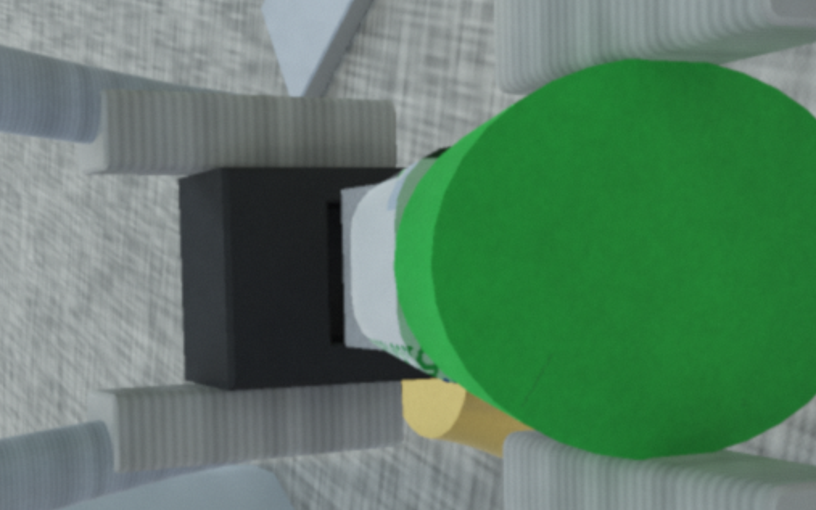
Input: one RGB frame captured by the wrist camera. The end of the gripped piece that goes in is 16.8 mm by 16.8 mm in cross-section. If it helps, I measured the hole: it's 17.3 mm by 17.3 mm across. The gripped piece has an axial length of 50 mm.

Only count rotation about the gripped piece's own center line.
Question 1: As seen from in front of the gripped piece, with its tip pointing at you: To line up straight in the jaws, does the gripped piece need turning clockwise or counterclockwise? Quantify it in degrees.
0 degrees
